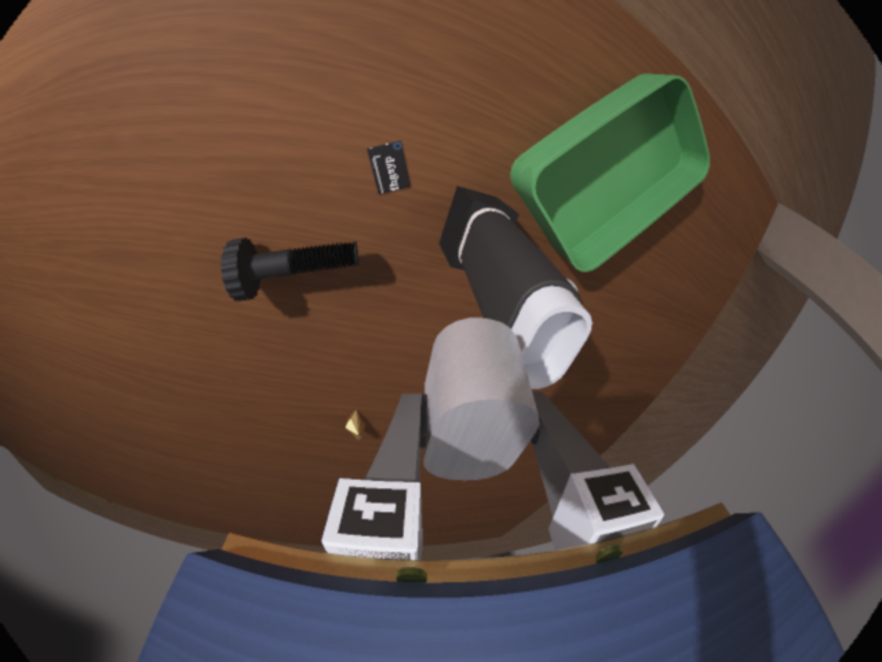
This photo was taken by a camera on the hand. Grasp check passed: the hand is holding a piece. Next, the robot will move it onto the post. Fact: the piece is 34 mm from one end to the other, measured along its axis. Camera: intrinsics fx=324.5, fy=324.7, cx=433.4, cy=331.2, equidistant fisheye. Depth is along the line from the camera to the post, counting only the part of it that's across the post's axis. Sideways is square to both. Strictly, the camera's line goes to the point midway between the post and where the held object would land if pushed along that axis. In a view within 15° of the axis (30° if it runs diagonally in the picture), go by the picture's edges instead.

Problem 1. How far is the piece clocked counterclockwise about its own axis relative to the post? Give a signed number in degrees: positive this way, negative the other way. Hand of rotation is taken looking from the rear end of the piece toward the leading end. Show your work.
Across its leading end, its midline runs from (429, 363) to (507, 372)
Matched to the post, that would run from (430, 360) to (506, 375)
So it's rolled about 7° counterclockwise
Answer: 7
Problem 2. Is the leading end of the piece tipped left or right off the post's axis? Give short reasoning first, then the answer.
Leading end at (469, 368)
30 mm back along its center line: (476, 437)
If it were straight, that would be at (486, 434)
The difference has a component of 9.9 px left
At about 3.21 px/mm, that's 9.9 / 3.21 = 3.1 mm
Its rear end leans asin(3.1 / 30) = 6° that way, so its leading end points right
Answer: right
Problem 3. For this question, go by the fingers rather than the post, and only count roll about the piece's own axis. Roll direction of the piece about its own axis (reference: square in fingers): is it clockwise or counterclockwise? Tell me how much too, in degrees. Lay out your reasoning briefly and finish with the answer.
Across its leading end, its midline runs from (429, 363) to (507, 372)
Square in the fingers, that would run from (428, 368) to (509, 368)
So it's rolled about 9° clockwise
Answer: clockwise, 9°
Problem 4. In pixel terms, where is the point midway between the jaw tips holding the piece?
(473, 399)
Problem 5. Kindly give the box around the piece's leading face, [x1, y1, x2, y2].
[425, 317, 517, 407]
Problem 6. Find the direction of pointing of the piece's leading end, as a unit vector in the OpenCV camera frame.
[0.00, -0.63, 0.78]
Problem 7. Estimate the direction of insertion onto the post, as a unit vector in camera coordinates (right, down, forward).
[-0.10, -0.59, 0.80]
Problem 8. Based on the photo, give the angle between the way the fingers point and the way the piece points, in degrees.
16°
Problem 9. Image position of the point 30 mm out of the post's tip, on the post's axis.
(582, 409)
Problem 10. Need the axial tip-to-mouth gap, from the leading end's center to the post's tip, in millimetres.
2.2 mm
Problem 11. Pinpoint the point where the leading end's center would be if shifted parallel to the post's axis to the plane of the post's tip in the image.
(468, 364)
